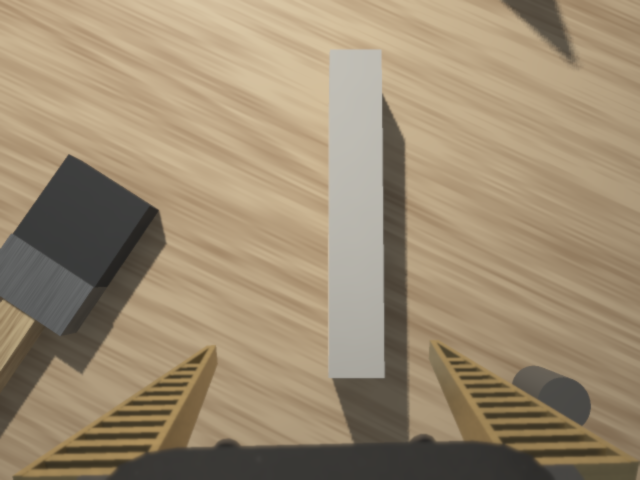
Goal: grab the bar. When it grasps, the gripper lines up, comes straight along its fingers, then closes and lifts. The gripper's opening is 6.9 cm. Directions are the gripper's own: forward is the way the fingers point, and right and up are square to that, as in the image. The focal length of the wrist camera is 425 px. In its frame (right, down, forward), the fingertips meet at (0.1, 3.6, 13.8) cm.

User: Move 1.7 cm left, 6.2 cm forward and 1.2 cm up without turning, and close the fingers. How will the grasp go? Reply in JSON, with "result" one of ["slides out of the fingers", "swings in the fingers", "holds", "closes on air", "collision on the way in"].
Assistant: {"result": "collision on the way in"}

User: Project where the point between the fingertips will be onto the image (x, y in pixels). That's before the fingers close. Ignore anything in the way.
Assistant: (283, 261)

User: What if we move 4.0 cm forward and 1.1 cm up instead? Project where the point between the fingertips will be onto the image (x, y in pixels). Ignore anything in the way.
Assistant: (321, 278)

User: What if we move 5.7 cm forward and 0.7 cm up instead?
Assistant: (321, 274)

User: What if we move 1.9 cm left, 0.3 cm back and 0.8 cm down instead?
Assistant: (265, 379)
